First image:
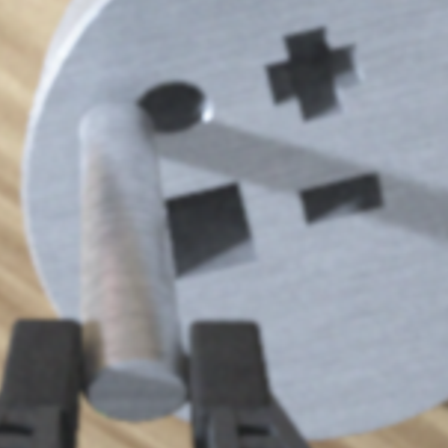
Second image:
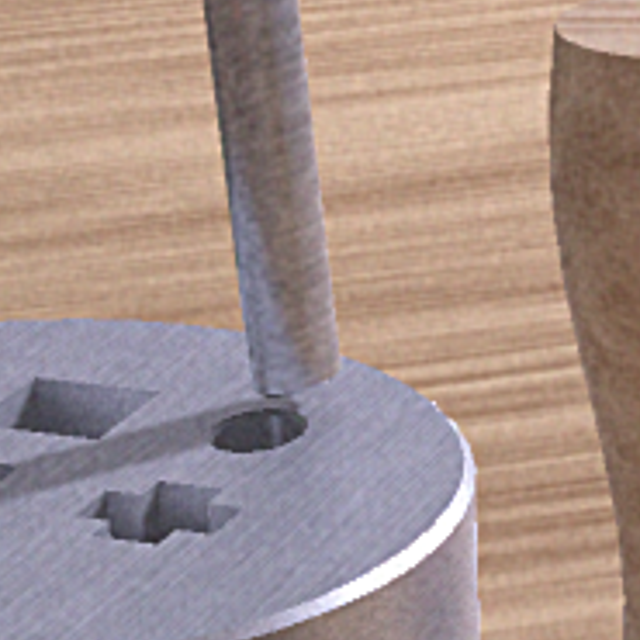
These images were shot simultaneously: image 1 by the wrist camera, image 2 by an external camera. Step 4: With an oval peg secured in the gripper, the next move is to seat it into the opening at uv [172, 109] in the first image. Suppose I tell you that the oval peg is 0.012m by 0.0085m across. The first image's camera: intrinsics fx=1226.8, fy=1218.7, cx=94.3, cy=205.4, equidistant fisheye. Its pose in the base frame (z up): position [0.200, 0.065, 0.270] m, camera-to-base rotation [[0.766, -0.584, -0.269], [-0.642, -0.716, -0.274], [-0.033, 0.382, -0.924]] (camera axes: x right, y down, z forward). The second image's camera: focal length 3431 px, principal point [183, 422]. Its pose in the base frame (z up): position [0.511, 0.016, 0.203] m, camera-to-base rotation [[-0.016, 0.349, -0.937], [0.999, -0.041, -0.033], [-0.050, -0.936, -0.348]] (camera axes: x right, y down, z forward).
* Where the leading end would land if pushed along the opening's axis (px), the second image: [297, 402]
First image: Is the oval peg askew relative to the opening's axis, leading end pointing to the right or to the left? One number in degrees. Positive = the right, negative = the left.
-3
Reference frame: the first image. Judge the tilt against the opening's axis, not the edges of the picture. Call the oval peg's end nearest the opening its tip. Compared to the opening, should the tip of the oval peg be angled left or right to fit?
Right.
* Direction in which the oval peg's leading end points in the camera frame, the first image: [-0.01, -0.44, 0.90]
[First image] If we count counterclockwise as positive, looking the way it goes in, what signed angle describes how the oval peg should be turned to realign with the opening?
15°
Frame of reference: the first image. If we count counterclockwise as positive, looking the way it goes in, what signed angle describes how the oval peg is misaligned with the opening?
-15°
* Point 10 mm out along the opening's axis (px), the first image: [173, 128]
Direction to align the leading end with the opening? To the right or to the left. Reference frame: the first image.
Right
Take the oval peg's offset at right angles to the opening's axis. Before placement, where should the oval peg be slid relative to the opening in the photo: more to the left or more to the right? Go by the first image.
It should be slid more to the right.
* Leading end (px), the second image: [297, 380]
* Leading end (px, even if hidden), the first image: [116, 124]
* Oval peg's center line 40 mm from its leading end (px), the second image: [253, 27]
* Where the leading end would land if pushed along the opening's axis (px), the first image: [116, 119]
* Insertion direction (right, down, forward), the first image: [0.03, -0.38, 0.92]
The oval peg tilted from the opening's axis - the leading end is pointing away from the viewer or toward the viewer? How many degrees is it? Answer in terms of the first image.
Toward, 4°
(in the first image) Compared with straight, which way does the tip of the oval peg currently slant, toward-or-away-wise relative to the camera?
Toward the camera
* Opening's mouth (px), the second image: [257, 430]
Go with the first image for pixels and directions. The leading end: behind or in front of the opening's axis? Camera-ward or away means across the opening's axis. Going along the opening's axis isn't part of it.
Behind
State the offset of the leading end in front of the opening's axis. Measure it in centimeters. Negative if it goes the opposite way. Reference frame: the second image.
-0.83
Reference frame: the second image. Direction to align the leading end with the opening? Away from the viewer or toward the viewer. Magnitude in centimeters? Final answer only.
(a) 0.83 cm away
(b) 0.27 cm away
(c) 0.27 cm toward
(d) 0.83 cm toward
d
